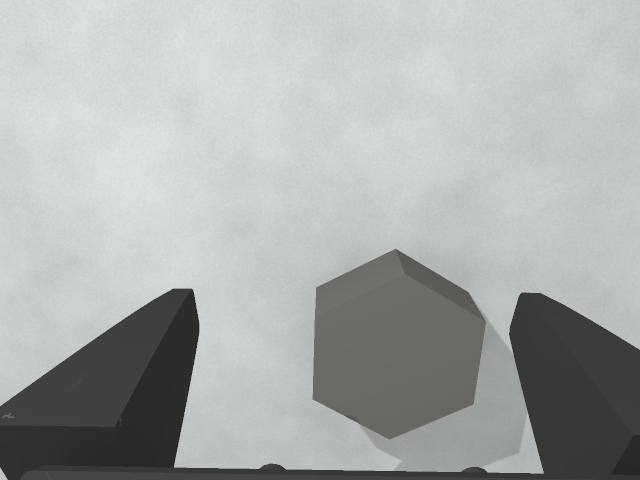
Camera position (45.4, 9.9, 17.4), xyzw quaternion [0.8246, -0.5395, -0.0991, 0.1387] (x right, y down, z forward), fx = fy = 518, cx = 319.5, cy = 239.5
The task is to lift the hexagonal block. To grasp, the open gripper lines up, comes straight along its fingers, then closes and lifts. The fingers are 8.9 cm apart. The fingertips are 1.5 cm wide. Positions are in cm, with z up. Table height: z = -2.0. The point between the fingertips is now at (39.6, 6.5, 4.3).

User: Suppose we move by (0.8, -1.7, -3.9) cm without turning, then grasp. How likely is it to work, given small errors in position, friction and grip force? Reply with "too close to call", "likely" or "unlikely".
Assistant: unlikely

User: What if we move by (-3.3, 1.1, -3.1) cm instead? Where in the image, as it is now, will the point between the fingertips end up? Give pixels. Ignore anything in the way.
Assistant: (284, 335)

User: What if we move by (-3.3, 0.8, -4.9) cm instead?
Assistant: (293, 313)
